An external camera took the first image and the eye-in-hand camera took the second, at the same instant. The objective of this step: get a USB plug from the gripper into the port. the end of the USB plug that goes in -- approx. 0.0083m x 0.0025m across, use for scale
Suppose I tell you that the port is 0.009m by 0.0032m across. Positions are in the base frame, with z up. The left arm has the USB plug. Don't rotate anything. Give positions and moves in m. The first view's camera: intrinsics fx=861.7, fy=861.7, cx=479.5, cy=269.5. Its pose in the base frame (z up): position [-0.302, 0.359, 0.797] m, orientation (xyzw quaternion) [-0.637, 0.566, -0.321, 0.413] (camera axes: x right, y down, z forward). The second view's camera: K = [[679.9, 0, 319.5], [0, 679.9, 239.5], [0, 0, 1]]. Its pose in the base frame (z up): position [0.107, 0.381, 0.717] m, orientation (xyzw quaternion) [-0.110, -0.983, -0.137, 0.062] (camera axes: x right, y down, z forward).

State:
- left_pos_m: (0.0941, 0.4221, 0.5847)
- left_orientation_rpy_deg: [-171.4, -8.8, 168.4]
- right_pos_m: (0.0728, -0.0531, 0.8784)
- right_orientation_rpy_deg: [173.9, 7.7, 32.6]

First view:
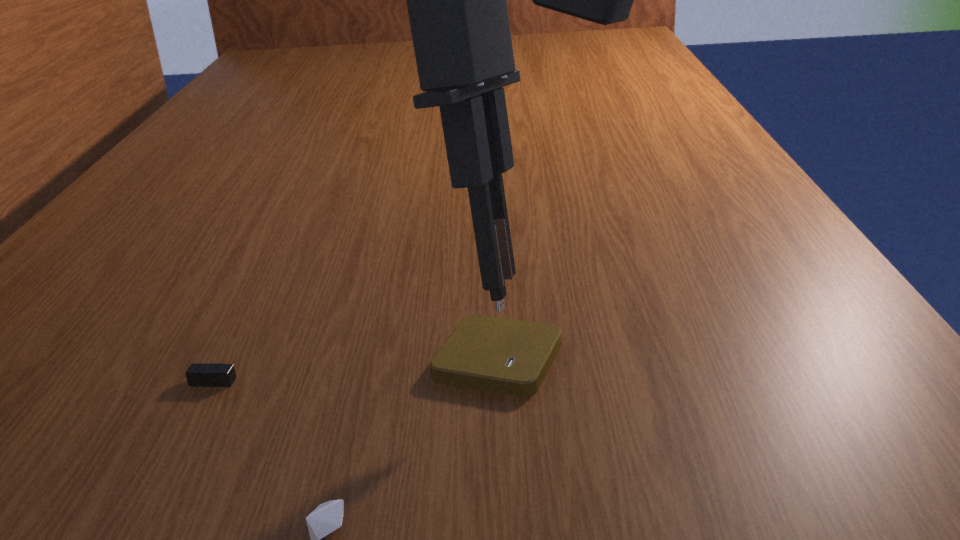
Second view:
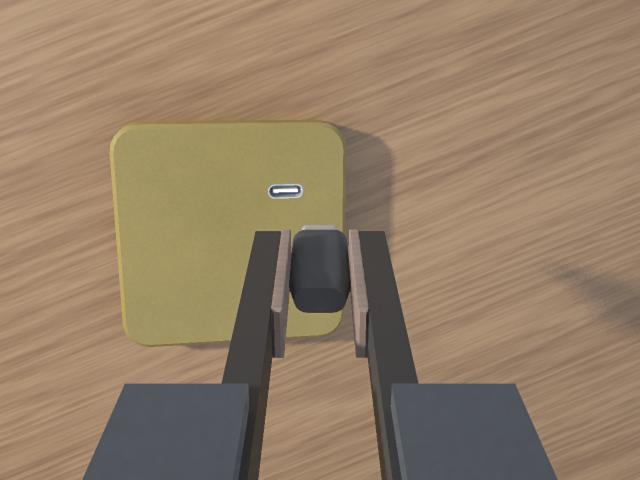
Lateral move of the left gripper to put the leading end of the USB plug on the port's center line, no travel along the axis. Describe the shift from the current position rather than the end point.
(0.0036, -0.0031, 0.0000)

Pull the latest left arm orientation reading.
[-171.4, -8.8, 168.4]

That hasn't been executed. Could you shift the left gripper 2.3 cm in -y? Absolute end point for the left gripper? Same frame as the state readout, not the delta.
(0.0941, 0.3991, 0.5847)
